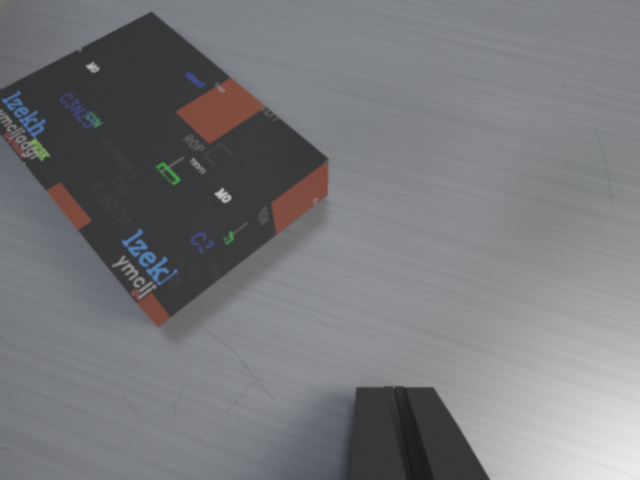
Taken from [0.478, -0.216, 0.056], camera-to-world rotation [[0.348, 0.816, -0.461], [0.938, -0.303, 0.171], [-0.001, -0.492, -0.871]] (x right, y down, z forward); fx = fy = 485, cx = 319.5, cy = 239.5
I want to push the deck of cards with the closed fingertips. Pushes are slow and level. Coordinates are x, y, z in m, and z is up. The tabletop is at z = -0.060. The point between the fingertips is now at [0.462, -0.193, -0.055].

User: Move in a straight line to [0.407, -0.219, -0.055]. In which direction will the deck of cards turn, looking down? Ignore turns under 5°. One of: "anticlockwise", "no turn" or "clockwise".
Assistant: no turn
